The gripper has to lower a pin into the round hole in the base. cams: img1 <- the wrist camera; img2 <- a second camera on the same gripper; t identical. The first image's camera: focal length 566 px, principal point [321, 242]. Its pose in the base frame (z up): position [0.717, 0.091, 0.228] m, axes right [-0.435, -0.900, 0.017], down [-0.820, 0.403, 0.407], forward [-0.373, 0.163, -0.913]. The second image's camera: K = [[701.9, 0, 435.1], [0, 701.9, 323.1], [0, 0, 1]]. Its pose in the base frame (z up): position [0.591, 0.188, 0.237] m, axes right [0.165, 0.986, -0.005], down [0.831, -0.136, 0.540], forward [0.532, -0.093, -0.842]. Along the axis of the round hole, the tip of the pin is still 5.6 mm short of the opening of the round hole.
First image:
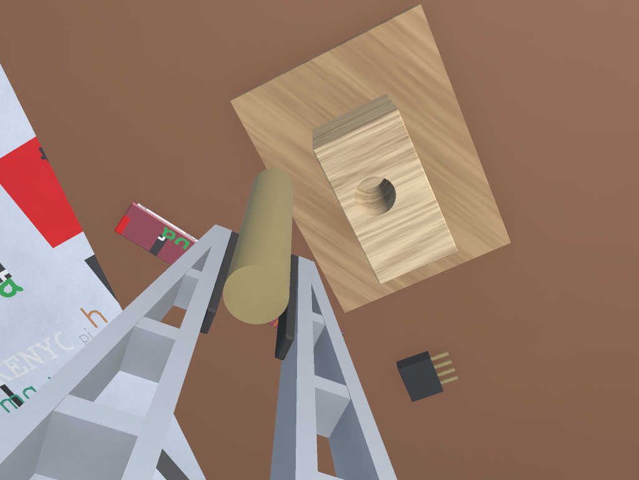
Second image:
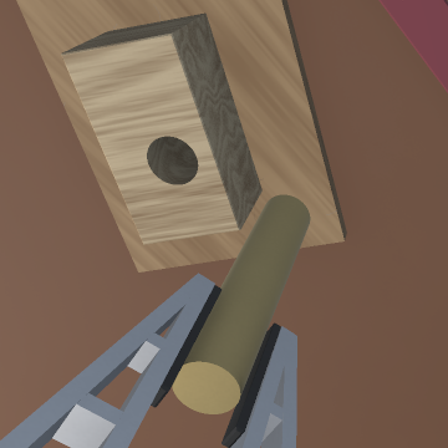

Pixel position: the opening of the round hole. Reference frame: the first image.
[375, 196]
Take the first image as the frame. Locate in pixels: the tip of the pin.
[273, 188]
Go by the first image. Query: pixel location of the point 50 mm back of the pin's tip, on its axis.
[264, 243]
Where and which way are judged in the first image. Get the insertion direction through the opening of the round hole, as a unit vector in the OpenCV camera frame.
[-0.02, -0.41, 0.91]
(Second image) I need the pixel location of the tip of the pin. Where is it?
[286, 216]
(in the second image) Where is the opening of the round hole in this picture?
[172, 161]
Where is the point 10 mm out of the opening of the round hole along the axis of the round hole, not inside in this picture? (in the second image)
[161, 173]
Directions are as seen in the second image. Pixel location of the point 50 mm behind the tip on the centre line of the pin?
[243, 309]
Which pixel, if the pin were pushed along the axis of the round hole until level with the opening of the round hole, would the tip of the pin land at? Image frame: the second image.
[290, 208]
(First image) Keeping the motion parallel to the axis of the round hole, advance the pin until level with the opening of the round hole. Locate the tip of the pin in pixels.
[274, 183]
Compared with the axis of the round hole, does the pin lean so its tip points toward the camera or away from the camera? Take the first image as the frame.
Away
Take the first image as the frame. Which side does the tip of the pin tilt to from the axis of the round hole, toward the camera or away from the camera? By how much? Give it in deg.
Away, 2°
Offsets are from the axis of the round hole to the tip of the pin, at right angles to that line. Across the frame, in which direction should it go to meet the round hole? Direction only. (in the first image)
right
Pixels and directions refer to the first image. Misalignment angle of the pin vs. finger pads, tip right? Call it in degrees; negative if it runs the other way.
0
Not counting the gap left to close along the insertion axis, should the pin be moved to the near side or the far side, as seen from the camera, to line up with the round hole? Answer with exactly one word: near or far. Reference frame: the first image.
far
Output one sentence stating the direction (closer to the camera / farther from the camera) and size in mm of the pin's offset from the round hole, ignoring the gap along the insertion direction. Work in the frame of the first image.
The pin is 7.6 mm closer to the camera.
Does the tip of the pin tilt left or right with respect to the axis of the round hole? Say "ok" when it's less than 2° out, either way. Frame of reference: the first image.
ok
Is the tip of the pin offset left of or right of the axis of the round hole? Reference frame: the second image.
Right
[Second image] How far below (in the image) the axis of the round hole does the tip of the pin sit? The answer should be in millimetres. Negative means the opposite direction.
14.9
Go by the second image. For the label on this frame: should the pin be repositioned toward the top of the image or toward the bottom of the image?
Top
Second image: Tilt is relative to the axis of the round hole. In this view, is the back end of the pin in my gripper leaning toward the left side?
Yes
